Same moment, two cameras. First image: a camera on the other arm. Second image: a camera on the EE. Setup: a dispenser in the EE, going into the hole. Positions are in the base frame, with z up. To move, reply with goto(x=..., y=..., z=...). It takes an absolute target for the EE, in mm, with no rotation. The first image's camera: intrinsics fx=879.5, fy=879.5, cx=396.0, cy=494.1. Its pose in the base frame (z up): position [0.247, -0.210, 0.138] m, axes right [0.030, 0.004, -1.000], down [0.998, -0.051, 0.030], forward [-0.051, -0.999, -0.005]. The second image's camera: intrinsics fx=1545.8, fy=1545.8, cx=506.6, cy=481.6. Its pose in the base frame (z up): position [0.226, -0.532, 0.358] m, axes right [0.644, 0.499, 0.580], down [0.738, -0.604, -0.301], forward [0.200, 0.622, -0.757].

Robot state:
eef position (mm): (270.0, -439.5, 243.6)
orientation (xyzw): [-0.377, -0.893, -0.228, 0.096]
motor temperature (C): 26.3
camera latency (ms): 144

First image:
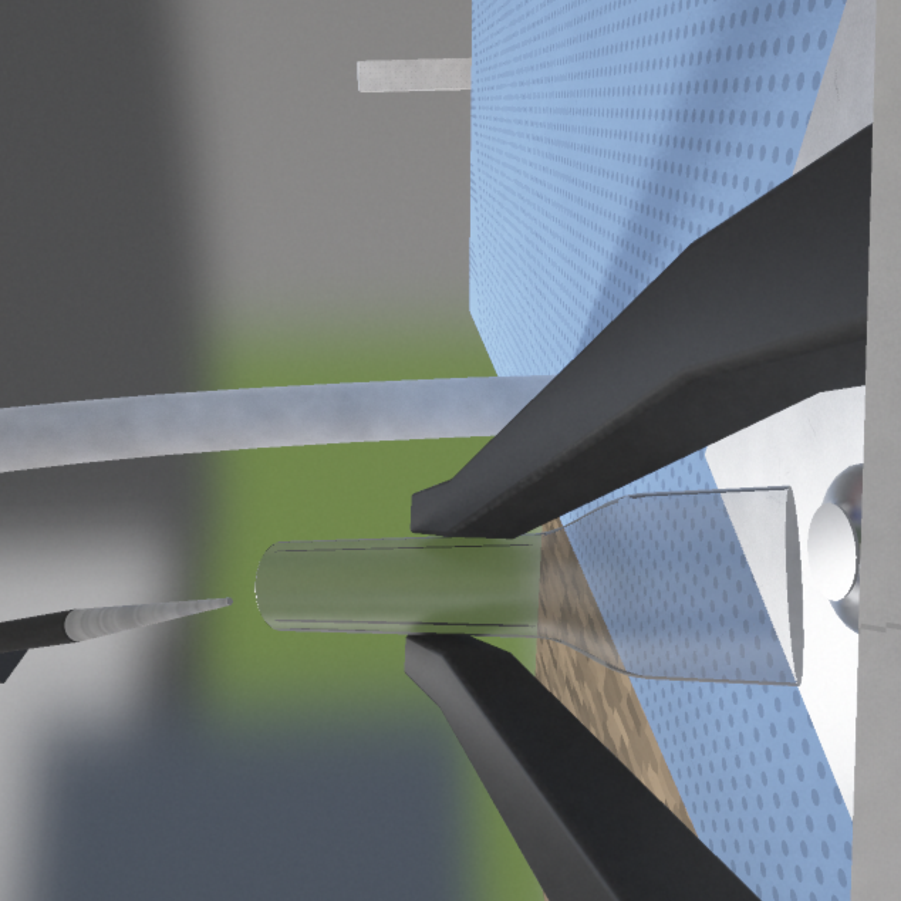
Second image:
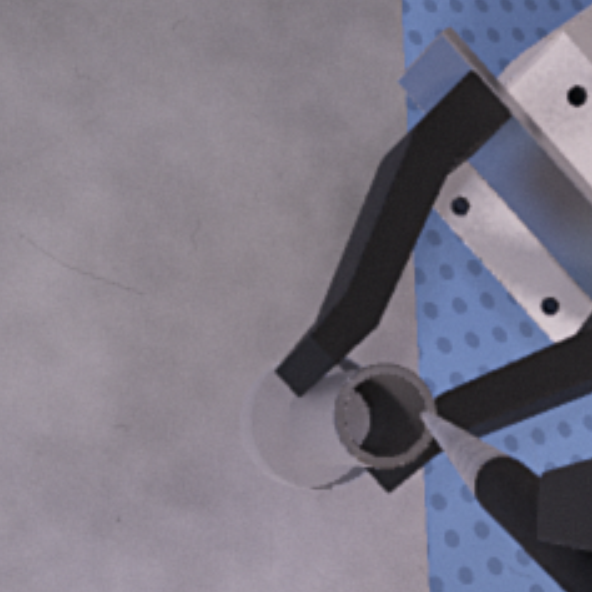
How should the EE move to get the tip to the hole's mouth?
goto(x=267.2, y=-437.5, z=233.3)

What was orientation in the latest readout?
[-0.377, -0.893, -0.228, 0.096]
